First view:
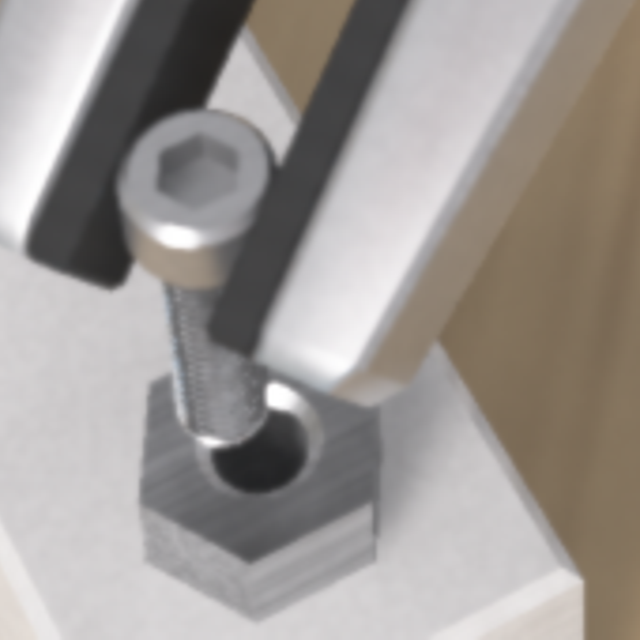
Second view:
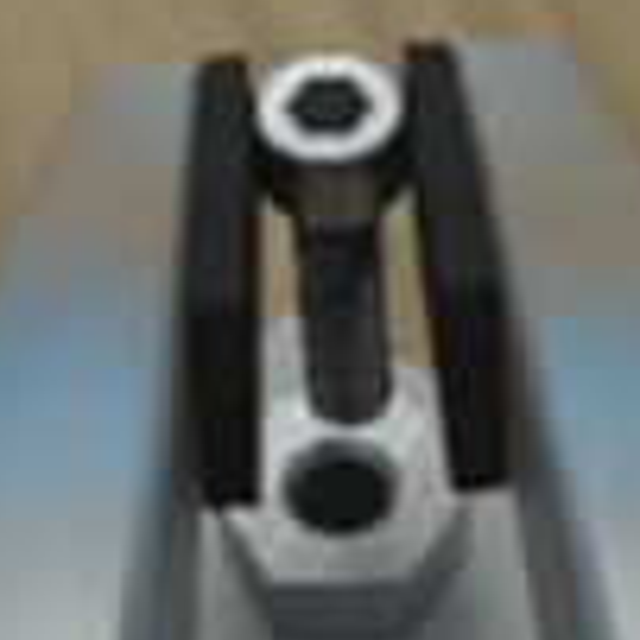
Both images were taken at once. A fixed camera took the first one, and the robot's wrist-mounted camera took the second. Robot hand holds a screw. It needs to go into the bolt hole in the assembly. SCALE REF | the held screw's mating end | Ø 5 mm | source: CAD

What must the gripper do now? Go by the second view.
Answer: Shift the screw 1 mm left and 2 mm to the near side. Then guide it straight in.
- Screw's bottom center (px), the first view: (223, 405)
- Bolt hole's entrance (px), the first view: (259, 442)
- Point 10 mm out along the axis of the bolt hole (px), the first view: (249, 347)
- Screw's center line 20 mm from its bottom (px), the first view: (201, 202)
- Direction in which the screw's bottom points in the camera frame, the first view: [-0.06, 0.68, 0.73]
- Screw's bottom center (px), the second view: (349, 394)
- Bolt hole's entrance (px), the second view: (341, 486)
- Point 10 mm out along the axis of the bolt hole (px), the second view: (332, 376)
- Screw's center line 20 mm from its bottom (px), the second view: (331, 147)
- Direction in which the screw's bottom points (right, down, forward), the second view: [0.05, 0.68, 0.74]
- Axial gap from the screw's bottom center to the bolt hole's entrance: 6 mm
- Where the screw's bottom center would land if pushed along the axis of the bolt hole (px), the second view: (354, 460)
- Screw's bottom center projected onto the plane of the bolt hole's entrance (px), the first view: (229, 462)
